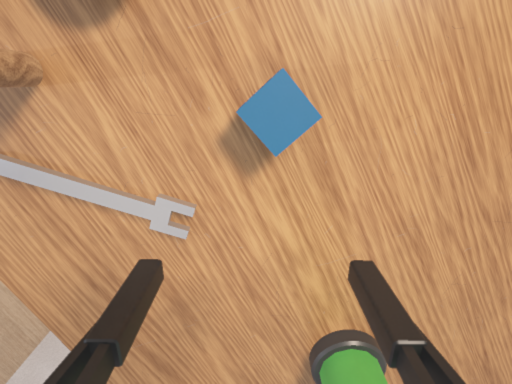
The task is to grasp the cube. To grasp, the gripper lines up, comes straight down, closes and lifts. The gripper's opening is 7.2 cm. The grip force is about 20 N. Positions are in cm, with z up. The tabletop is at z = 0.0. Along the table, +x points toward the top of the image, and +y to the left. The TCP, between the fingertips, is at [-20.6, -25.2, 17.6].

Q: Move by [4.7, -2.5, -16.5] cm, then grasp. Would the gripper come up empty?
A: Yes.
